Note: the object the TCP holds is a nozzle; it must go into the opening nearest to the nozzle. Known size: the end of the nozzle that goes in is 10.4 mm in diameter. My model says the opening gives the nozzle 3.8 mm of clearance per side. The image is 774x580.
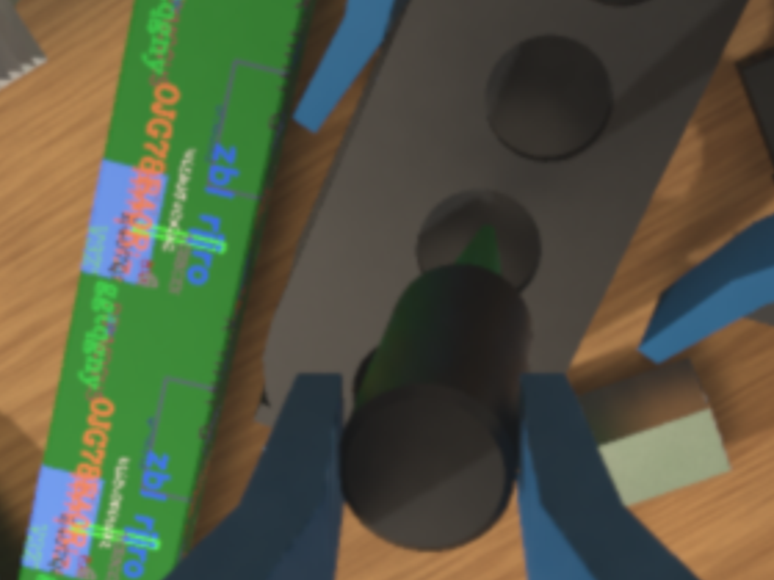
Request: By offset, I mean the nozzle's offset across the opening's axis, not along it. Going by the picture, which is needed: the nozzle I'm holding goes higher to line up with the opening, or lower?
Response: lower
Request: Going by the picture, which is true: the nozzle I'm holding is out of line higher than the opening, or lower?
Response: higher
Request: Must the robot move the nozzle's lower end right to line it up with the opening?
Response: no
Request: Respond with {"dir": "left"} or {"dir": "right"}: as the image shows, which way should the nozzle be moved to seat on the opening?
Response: {"dir": "left"}
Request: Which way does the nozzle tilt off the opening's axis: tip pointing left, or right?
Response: right
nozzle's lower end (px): (487, 231)
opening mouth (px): (479, 250)
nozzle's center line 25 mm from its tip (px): (474, 283)
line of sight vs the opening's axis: 15°
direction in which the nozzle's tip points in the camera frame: [0.10, -0.26, 0.96]
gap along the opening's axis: 12 mm
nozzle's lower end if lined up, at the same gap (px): (481, 272)
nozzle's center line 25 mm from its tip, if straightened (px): (494, 284)
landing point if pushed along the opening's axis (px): (484, 211)
